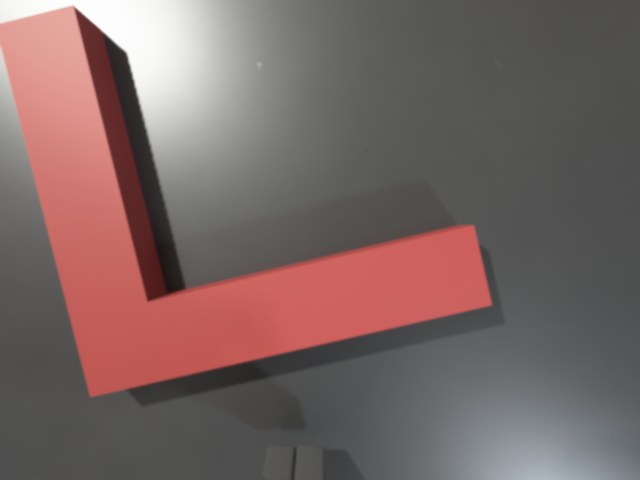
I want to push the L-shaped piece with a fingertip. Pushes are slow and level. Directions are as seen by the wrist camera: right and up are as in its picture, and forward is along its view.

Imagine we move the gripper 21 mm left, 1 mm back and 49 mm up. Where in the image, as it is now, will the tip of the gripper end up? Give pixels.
(228, 302)

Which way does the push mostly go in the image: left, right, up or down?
up

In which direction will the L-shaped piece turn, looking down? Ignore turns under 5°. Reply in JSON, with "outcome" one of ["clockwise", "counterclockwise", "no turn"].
{"outcome": "no turn"}

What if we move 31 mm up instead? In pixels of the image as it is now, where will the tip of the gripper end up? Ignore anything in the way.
(296, 356)
